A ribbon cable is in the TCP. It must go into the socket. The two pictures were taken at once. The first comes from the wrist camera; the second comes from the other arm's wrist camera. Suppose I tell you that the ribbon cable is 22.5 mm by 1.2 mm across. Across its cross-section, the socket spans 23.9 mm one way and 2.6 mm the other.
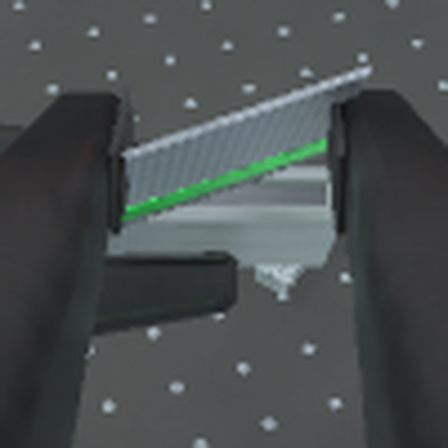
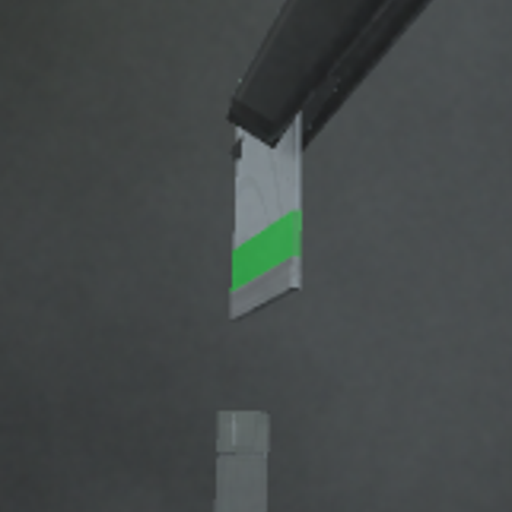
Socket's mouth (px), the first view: [219, 194]
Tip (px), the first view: [218, 188]
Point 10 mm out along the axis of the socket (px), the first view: [220, 177]
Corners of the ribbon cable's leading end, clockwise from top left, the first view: [114, 218], [317, 146], [321, 157], [118, 229]
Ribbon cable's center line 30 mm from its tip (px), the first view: [243, 127]
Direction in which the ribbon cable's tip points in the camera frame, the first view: [-0.04, 0.39, 0.92]
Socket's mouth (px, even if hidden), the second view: [245, 418]
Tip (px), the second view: [263, 305]
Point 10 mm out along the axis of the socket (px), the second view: [246, 341]
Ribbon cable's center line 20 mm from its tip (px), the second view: [266, 160]
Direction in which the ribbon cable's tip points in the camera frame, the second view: [-0.03, 0.99, -0.13]
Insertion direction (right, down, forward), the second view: [-0.03, 1.00, -0.06]
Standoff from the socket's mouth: 15 mm
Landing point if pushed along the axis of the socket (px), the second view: [260, 418]
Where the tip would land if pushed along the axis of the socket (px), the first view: [218, 212]

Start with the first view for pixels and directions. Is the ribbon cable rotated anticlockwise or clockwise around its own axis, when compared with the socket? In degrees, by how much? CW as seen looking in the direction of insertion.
Anticlockwise, 21 degrees

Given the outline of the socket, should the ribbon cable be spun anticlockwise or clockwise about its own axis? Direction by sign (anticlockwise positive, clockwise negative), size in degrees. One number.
-21

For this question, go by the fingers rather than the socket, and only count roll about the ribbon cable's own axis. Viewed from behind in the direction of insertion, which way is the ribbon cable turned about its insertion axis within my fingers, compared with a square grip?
Anticlockwise

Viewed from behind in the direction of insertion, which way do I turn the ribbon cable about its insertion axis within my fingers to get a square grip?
Clockwise

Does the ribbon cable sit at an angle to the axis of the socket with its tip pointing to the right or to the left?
Left

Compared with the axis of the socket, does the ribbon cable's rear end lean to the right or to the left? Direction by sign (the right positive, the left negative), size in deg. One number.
4

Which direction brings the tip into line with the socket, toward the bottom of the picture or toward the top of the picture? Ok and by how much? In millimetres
Up, 2 mm

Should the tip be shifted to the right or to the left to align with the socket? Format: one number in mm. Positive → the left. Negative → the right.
0
